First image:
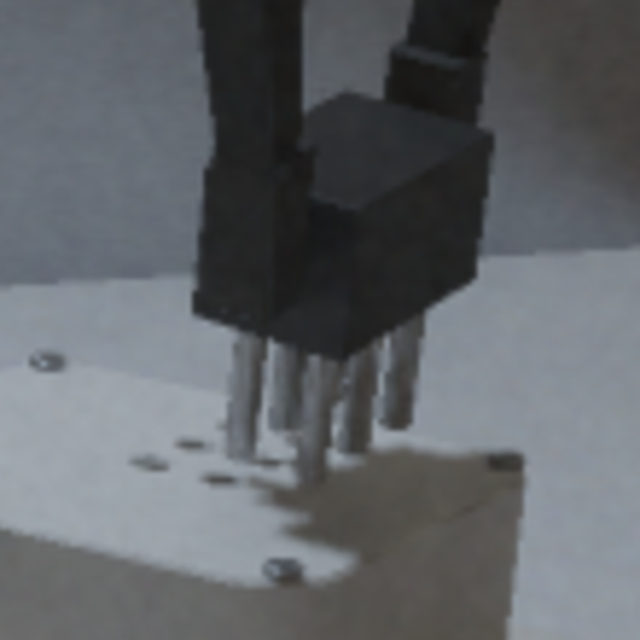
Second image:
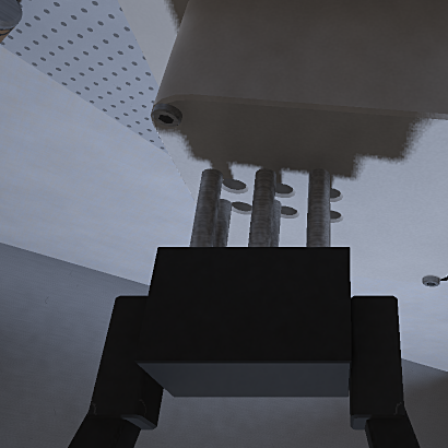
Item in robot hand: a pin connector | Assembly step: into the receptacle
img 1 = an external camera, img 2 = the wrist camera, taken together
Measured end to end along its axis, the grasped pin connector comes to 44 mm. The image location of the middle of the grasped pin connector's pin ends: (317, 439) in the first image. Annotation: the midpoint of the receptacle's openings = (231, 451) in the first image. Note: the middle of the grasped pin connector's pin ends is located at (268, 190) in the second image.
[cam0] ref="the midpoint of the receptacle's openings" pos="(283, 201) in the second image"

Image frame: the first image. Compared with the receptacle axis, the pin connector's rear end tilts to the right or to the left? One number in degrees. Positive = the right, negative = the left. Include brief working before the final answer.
Tip at (317, 439)
30 mm back along its center line: (340, 244)
If it were straight, that would be at (336, 234)
The difference has a component of 4.9 px to the right
At about 7.06 px/mm, that's 4.9 / 7.06 = 0.7 mm
Its rear end leans asin(0.7 / 30) = 1° that way, so its tip points to the left
Answer: 1
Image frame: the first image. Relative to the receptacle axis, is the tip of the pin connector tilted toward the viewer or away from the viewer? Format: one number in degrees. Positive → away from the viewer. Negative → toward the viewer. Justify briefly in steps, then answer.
If it were straight, the pin connector would be seen about 73° from end-on
It's seen about 65° from end-on
Its rear end leans 73 - 65 = 8° toward the viewer, so its tip points away from the viewer
Answer: 8
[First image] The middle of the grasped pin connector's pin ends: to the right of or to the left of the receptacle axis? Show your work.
Tip at (317, 439), receptacle at (231, 451)
Gap along the axis ≈ 4.3 mm
Pushed straight in, it lands at (315, 467)
Its miss has a component of 84.8 px to the right
Scale that way ≈ 6.8 px/mm
Offset = 84.8 / 6.8 = 12.5 mm
Answer: right
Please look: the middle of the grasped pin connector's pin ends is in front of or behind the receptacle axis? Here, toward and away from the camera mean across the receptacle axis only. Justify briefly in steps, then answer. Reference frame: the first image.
The first image: tip at (317, 439), receptacle at (231, 451)
The second image: tip at (268, 190), receptacle at (283, 201)
Let g be the gap along the axis, d the offset away from the first image's camera, and s the offset to the right in the first image
s ≈ 12.5 mm
In the first image it looks 2.4 mm out along the axis: 0.96 g + 0.29 d = 2.4
In the second image it looks -3.8 mm across the axis (right is positive): -0.76 d - 0.64 s = -3.8
Solving: g = 4.2 mm, d = -5.5 mm
Answer: in front
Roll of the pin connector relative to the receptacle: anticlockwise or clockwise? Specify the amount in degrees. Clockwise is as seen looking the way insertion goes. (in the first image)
1° clockwise
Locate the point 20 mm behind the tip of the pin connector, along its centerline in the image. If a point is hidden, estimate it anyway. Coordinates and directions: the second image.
(262, 266)
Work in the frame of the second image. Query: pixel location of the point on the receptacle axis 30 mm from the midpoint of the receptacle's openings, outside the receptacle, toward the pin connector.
(263, 313)
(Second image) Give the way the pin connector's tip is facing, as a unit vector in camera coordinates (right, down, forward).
[0.00, -0.85, 0.53]
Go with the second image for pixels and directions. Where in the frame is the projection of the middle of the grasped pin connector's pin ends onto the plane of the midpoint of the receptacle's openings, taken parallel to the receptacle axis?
(271, 174)
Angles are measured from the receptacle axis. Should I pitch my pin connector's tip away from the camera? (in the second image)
No.
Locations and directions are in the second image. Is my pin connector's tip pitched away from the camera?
Yes.
